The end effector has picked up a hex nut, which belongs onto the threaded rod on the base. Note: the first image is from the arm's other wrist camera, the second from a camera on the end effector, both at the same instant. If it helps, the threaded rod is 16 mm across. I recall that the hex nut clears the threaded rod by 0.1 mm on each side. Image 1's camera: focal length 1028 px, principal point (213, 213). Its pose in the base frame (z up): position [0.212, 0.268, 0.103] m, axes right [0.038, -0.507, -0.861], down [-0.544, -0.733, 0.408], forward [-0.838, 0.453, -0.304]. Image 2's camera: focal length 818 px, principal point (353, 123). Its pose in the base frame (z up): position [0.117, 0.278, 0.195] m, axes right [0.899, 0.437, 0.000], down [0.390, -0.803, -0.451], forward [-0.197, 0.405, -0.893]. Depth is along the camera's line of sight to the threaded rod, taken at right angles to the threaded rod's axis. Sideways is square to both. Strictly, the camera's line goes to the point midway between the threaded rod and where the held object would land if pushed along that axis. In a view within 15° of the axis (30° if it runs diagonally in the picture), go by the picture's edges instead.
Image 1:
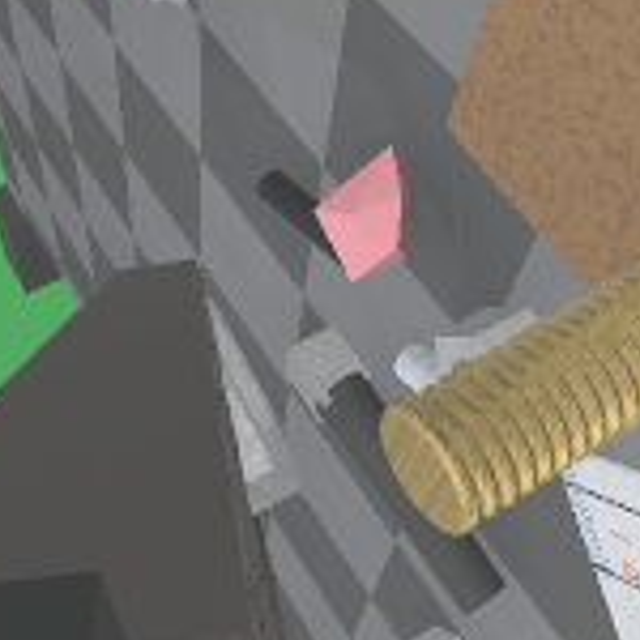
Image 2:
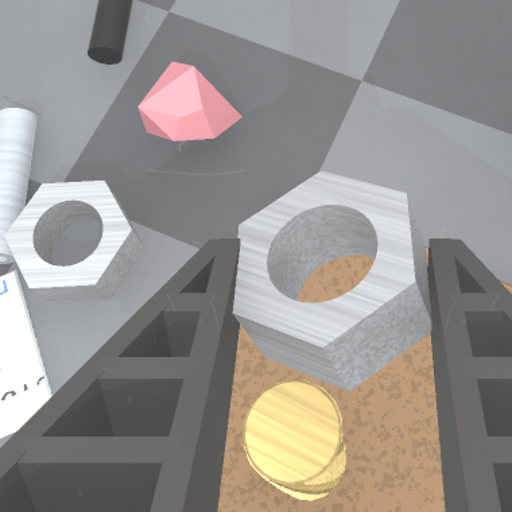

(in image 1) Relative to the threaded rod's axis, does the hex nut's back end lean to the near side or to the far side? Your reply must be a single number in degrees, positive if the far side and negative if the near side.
22

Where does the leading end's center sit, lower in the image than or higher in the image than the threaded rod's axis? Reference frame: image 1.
higher

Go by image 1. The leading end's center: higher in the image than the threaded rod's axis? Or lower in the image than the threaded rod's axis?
higher

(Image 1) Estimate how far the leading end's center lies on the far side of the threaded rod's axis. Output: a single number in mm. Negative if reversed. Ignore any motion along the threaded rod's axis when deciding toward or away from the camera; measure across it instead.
4.9

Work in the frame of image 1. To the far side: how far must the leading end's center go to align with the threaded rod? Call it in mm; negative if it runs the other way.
-4.9

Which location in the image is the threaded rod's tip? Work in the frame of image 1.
(420, 473)

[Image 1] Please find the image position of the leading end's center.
(242, 378)

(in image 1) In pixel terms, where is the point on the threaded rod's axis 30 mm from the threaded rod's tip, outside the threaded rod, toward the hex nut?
(184, 616)

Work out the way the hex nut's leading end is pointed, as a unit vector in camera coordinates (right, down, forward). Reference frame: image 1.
[0.88, -0.47, -0.07]

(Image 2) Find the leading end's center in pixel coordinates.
(346, 300)

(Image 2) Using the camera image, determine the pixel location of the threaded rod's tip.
(292, 430)

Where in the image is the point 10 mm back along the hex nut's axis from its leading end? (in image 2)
(328, 265)

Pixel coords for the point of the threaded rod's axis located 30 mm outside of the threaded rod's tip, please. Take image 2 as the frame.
(276, 402)

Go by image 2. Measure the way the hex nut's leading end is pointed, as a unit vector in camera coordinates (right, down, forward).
[0.26, 0.66, 0.71]

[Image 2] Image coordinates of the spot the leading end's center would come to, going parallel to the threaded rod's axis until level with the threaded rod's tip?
(347, 317)

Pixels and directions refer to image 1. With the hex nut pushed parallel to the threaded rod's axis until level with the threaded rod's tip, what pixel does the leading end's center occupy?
(322, 335)

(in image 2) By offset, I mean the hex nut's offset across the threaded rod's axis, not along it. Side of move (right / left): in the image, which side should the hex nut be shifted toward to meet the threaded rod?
Left
